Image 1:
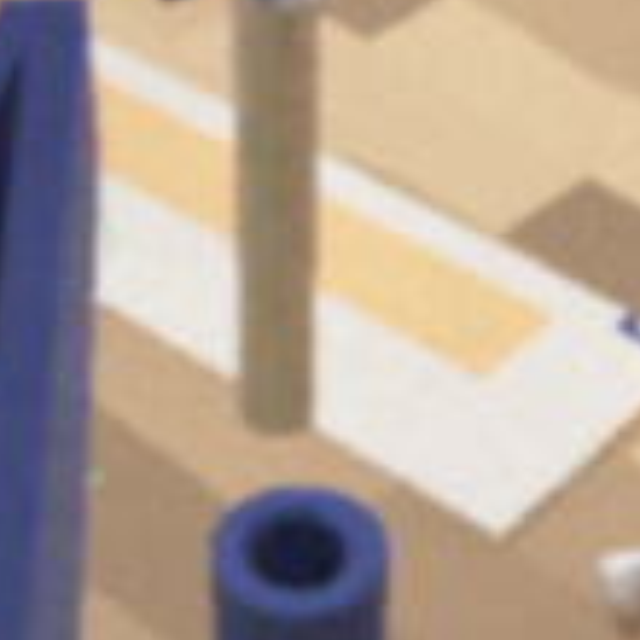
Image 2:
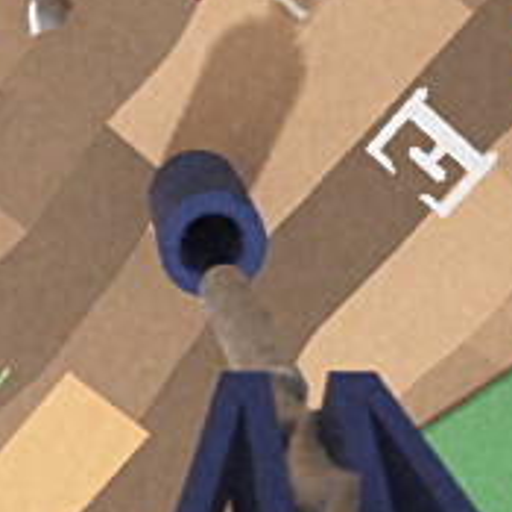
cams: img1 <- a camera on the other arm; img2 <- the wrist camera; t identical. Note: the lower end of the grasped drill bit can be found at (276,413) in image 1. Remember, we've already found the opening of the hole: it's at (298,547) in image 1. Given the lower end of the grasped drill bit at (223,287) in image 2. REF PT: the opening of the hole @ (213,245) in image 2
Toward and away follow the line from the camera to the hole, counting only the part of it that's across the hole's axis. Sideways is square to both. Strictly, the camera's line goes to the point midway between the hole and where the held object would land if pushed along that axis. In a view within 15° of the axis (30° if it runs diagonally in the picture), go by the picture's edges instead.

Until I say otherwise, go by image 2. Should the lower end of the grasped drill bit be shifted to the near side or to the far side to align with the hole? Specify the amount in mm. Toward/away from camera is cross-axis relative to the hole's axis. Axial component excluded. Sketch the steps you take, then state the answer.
Image 2: leading end at (223,287), hole at (213,245)
Image 1: leading end at (276,413), hole at (298,547)
Let g be the gap along the axis, d the offset away from image 2's camera, and s the offset to the right in image 2
s ≈ -0.5 mm
In image 2 it looks 4.4 mm out along the axis: 0.27 g + 0.96 d + 0.01 s = 4.4
In image 1 it looks 8.6 mm out along the axis: 0.7 g - 0.17 d - 0.69 s = 8.6
Solving: g = 12.1 mm, d = 1.2 mm
=> Near side, 1.2 mm

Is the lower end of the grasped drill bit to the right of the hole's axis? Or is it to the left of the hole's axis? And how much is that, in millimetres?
Left, 0.5 mm

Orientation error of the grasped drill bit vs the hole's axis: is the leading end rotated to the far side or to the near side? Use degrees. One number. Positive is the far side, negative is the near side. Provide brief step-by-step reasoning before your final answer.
Leading end at (223,287)
50 mm back along its center line: (316,471)
If it were straight, that would be at (293,484)
The difference has a component of 4.7 px to the near side
At about 12.54 px/mm, that's 4.7 / 12.54 = 0.4 mm
Its back end leans asin(0.4 / 50) = 0° that way
=> 0
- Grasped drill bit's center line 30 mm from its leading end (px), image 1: (275,37)
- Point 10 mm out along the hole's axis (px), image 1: (296,438)
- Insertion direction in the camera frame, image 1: [0.01, 0.78, 0.63]
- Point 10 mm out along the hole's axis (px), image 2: (222,270)
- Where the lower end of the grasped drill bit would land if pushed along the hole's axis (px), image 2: (212,256)
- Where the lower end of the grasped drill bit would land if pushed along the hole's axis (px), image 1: (279,545)
